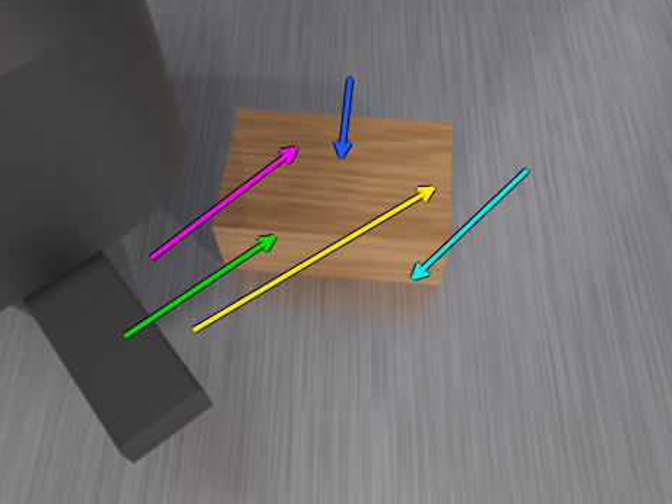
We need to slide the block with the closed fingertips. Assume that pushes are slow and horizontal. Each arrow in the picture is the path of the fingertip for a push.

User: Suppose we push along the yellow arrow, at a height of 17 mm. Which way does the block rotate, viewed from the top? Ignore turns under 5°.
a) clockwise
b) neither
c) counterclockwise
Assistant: c
